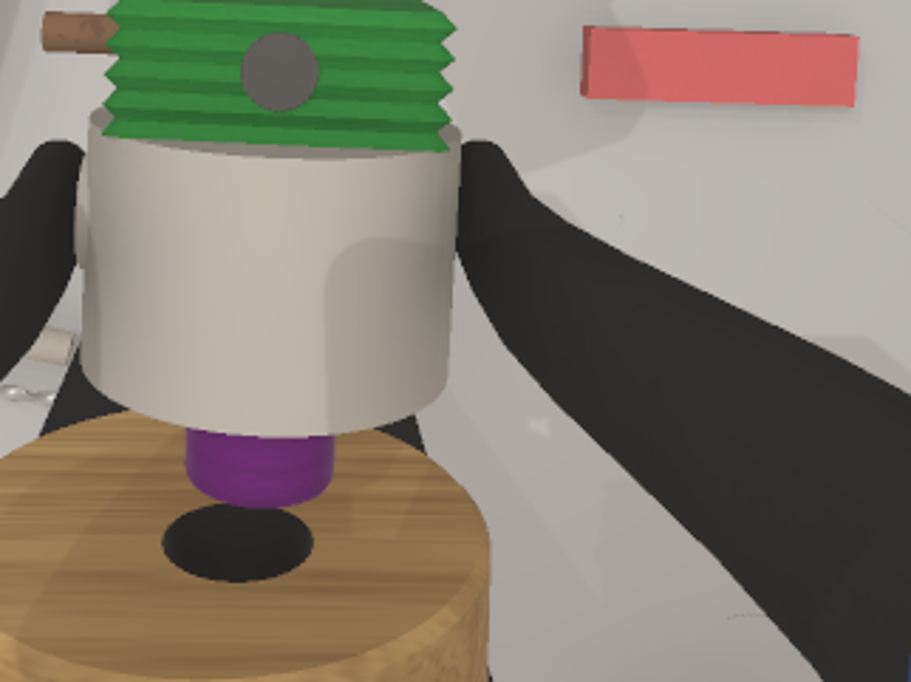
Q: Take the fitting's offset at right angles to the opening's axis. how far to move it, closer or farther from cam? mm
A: farther, 4.9 mm
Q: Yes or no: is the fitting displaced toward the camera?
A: Yes
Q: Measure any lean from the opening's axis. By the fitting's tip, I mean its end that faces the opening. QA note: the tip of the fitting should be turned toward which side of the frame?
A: Right
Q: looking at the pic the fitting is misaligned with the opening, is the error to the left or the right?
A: to the right
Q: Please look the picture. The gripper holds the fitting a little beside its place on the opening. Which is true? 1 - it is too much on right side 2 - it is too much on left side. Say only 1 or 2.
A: 1
